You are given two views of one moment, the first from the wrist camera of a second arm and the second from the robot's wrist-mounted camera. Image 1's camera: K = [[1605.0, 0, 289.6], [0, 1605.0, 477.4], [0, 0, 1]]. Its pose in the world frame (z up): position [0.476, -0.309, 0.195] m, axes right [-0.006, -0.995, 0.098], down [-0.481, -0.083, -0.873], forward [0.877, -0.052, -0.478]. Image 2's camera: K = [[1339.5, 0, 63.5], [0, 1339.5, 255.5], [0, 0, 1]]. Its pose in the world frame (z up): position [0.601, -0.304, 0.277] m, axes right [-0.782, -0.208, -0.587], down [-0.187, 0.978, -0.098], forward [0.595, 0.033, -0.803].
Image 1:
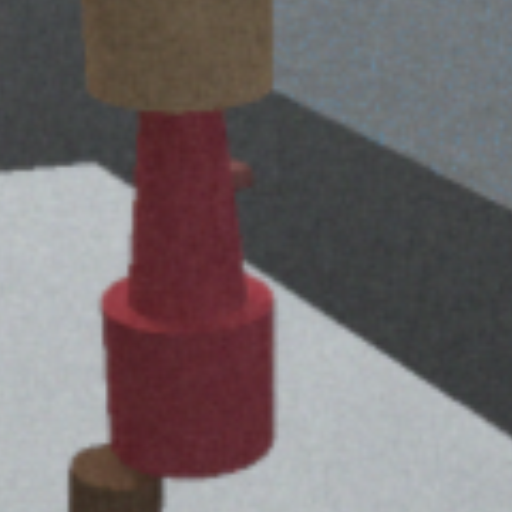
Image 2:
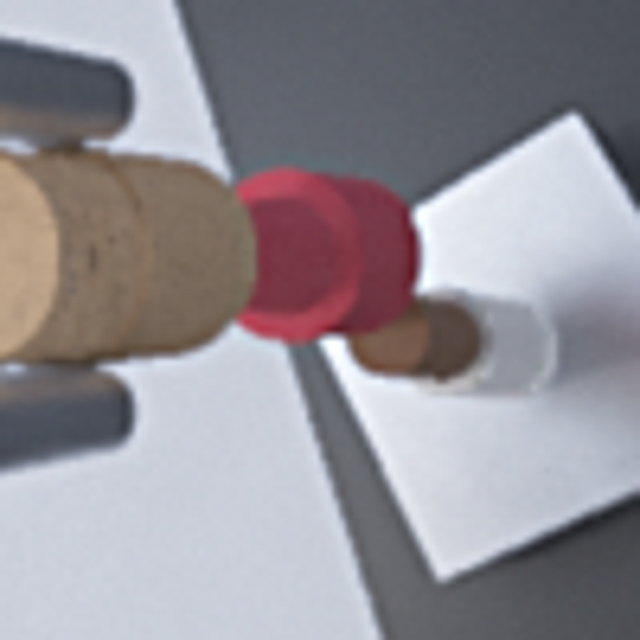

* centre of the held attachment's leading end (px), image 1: (192, 439)
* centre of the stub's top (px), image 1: (117, 466)
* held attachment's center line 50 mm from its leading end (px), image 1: (181, 113)
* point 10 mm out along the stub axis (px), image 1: (120, 405)
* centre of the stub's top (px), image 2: (384, 333)
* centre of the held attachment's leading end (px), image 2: (349, 256)
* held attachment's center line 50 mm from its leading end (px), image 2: (184, 257)
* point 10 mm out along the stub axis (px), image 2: (357, 329)
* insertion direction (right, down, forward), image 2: [0.59, 0.10, 0.80]
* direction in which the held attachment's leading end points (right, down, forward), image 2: [0.59, 0.00, 0.81]
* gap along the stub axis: 1.3 mm
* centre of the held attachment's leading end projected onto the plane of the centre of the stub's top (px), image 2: (353, 257)
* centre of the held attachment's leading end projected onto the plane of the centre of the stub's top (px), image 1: (191, 447)

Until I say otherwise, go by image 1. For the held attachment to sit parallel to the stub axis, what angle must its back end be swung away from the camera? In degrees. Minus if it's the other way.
1

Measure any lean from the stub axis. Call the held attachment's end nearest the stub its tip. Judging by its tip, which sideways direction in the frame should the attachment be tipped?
Left

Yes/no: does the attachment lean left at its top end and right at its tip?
yes

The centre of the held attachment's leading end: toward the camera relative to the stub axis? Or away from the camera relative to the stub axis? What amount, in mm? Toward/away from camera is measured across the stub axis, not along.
away, 7.4 mm

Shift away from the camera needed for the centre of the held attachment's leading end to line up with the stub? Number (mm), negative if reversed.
-7.4
